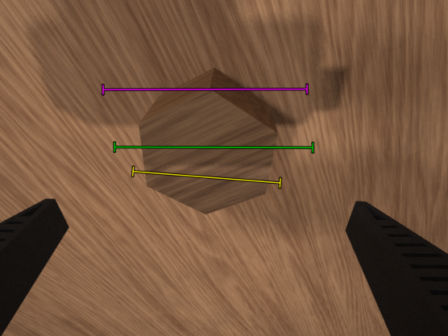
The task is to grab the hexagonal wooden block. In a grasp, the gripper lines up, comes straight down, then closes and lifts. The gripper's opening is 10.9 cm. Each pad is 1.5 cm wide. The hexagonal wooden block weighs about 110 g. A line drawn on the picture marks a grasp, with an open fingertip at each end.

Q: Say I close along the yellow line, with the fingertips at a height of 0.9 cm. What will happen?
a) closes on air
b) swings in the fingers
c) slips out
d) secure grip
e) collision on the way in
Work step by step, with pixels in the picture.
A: Open fingertips: (133, 171) and (280, 182)
Way in: clear.
The fingers overlap it by 3.2 cm from their tips.
They meet a corner or a slope.
That's too steep for friction to hold.
Answer: c
